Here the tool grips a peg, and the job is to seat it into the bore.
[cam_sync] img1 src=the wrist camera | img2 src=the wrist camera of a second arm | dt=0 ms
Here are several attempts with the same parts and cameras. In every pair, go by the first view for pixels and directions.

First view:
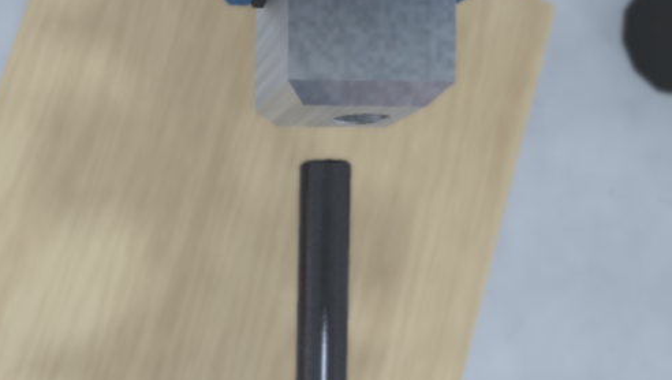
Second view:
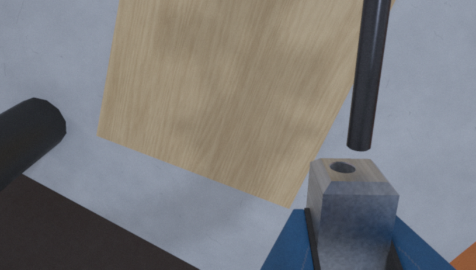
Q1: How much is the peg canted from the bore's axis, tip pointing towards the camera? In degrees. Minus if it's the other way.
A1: 1

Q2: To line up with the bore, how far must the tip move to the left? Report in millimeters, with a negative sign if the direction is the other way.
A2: -4.2

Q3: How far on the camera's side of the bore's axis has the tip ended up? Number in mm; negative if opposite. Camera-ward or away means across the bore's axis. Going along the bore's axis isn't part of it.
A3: -0.4
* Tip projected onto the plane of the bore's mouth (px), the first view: (325, 121)

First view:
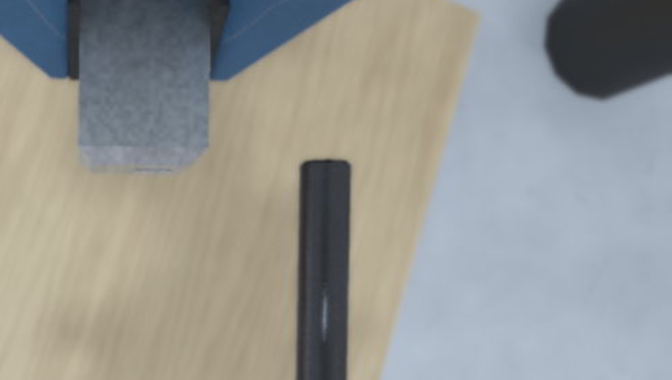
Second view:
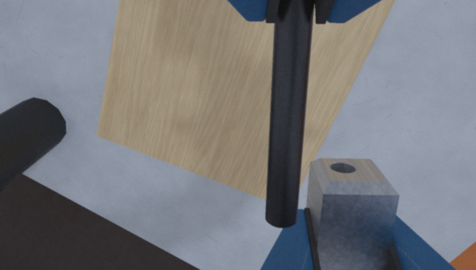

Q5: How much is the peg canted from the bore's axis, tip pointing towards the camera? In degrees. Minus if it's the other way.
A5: 0

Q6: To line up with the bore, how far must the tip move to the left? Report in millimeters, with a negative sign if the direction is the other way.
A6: 23.2

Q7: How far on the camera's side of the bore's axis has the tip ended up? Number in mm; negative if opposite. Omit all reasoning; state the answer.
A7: 23.6
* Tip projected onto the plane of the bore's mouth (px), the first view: (325, 150)

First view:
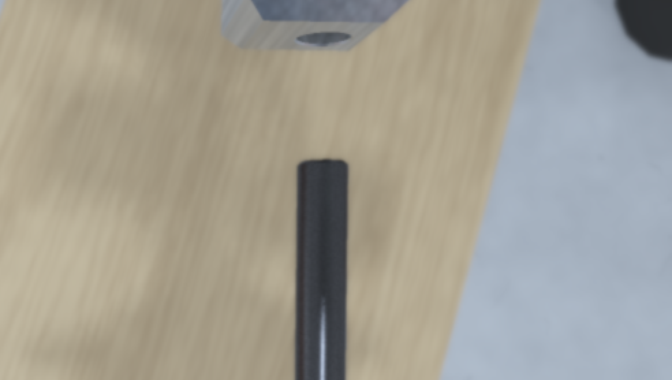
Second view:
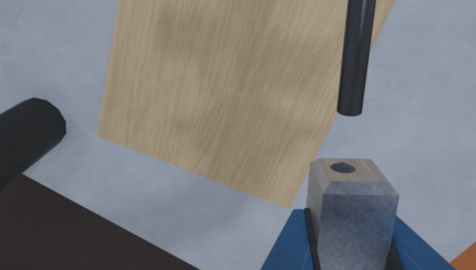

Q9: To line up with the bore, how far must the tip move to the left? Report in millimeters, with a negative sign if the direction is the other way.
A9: 0.1

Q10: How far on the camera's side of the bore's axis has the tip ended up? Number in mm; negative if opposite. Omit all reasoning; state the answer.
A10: 0.0
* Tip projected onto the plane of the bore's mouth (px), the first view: (324, 39)
